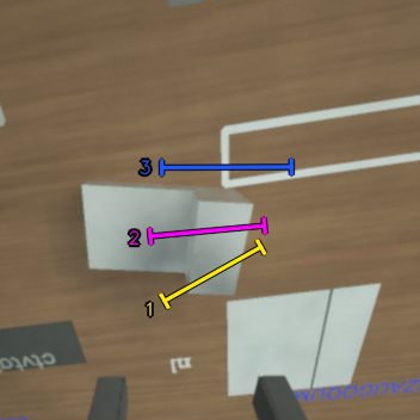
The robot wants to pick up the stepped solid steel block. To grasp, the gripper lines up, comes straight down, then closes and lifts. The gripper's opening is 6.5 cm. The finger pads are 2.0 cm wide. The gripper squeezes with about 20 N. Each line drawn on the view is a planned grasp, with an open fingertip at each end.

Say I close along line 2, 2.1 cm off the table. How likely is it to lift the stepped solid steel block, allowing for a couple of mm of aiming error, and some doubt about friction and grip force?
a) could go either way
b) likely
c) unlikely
b
